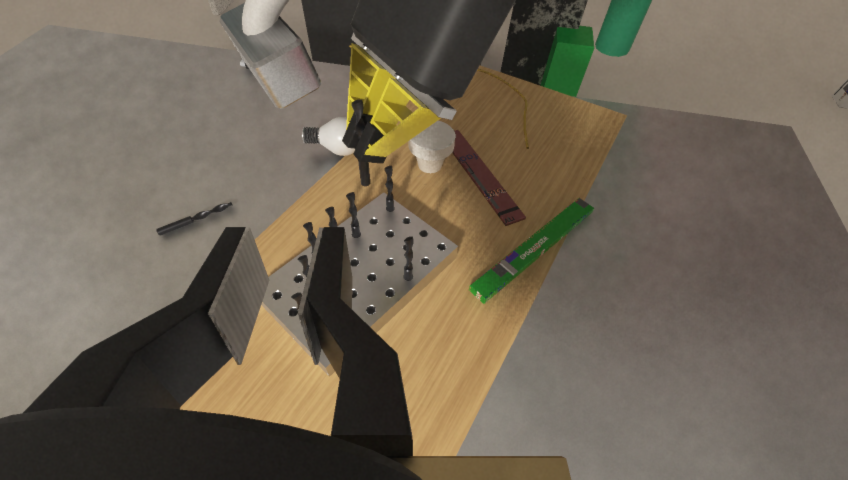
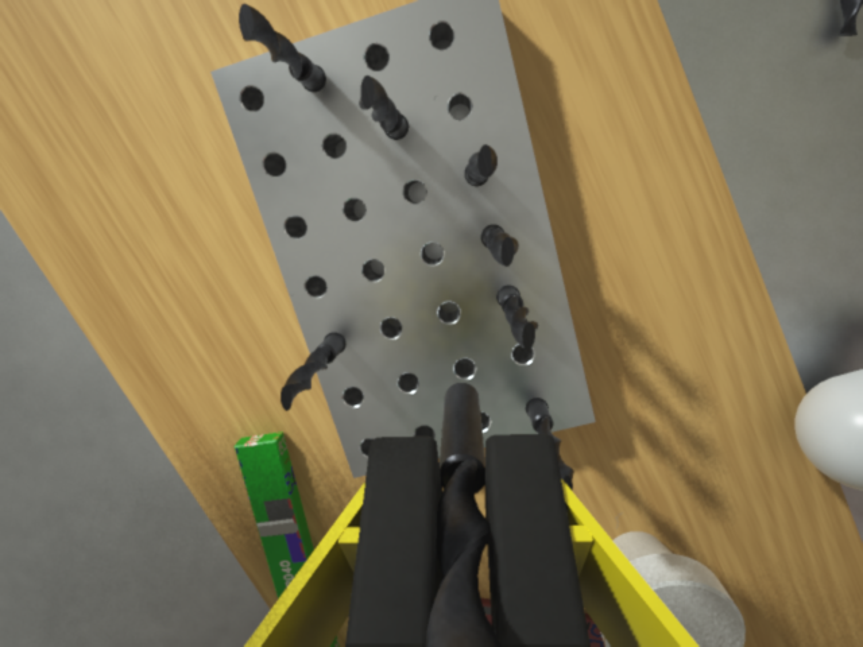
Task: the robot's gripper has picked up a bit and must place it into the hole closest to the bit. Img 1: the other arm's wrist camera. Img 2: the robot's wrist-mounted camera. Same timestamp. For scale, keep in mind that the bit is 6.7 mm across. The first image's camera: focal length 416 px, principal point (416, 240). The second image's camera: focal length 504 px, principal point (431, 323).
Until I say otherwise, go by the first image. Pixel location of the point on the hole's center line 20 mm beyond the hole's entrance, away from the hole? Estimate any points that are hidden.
(371, 232)
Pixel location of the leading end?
(365, 183)
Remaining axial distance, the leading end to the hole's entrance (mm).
69.9 mm
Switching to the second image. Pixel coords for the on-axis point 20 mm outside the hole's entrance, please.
(447, 327)
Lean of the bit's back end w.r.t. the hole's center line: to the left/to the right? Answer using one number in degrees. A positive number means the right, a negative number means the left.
0
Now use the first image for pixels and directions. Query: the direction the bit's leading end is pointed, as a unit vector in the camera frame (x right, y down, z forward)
[-0.02, 0.60, 0.80]
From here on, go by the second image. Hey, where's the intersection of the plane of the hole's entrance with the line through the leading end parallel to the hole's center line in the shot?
(460, 317)
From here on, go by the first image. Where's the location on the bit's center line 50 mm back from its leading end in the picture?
(359, 123)
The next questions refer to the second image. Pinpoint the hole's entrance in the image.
(449, 312)
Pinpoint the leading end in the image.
(461, 397)
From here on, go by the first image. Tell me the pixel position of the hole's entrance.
(372, 247)
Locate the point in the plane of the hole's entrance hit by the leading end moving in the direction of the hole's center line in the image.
(372, 243)
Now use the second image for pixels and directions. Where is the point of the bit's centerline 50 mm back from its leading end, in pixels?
(463, 592)
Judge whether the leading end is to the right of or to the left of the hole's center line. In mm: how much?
right, 3.9 mm
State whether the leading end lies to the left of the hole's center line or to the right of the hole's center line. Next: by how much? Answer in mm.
right, 3.9 mm
